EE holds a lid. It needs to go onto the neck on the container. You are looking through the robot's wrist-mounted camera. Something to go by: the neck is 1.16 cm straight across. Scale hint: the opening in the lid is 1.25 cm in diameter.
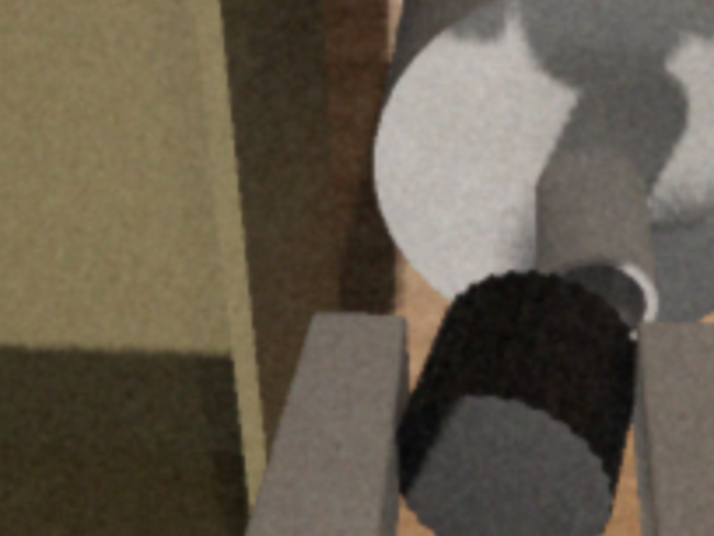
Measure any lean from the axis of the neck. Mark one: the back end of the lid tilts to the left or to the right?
left

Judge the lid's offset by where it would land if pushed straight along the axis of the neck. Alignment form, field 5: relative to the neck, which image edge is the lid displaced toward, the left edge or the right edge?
Left edge

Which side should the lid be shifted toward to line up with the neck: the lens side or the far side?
the far side
